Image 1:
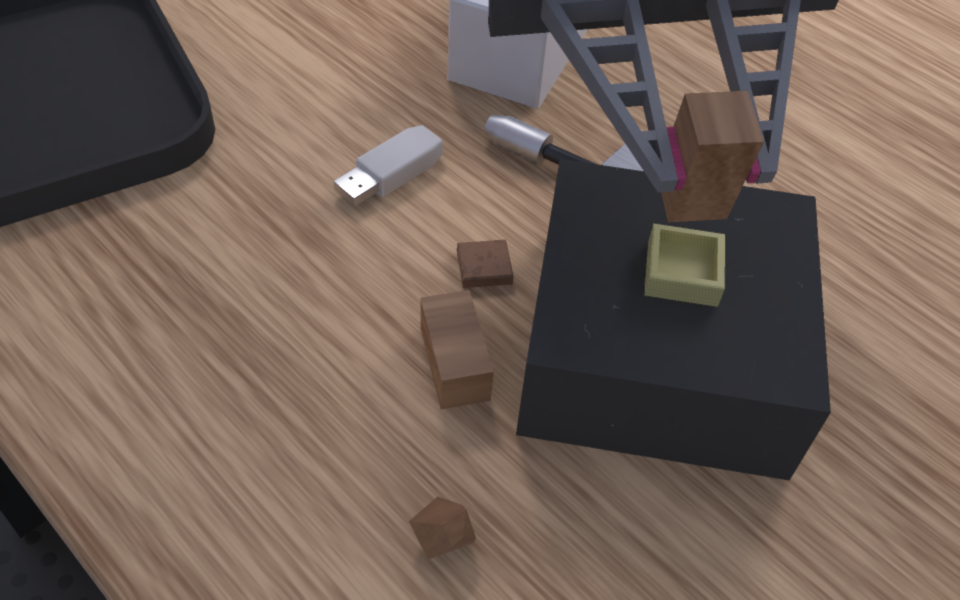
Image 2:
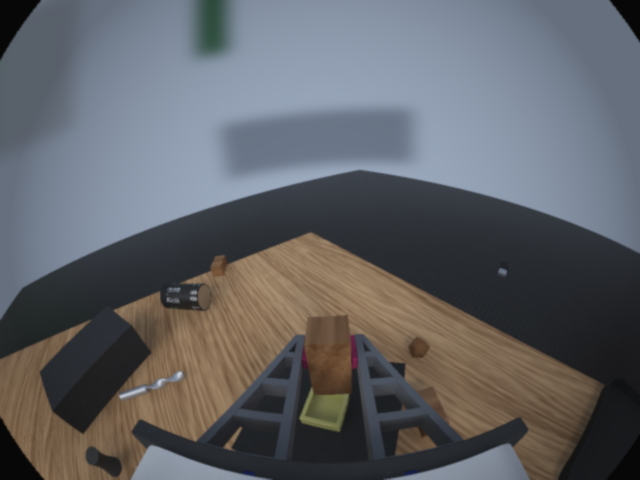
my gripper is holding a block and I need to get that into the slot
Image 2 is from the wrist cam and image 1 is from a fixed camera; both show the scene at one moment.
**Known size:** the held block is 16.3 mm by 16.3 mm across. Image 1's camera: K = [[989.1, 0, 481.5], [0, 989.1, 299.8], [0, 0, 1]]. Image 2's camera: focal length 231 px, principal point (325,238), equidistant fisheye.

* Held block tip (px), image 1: (691,196)
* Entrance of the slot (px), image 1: (688,254)
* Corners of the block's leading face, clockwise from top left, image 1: (656,173), (713,170), (726,219), (668,222)
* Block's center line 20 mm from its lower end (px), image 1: (710,150)
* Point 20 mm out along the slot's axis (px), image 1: (703,208)
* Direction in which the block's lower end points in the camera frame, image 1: [-0.06, 0.50, 0.87]
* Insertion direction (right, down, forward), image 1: [-0.05, 0.62, 0.78]
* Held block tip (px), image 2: (332,380)
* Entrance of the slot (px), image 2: (324,406)
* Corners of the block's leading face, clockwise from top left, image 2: (315,368), (349,367), (351,393), (313,395)
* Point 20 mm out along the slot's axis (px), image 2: (321,391)
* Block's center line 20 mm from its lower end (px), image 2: (329,352)
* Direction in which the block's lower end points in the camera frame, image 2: [0.07, 0.95, 0.30]
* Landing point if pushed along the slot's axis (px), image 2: (335,402)
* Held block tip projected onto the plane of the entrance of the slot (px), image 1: (671,261)
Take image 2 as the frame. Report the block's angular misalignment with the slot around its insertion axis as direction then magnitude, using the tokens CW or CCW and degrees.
CCW 16
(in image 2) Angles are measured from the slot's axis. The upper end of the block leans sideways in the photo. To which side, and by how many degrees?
Right, 2°
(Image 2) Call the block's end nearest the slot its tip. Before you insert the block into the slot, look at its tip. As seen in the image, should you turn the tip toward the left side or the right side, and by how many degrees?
The right side, 2 degrees
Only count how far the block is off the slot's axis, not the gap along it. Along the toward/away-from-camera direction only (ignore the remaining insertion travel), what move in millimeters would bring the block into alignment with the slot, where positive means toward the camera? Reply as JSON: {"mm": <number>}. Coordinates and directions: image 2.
{"mm": 1.3}
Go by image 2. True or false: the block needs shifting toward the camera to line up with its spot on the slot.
True
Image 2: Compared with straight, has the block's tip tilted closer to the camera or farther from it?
Closer to the camera.
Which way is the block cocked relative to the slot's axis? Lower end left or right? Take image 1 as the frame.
Left
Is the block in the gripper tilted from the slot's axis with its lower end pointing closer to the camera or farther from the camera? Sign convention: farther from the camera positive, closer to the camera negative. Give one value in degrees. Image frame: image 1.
8
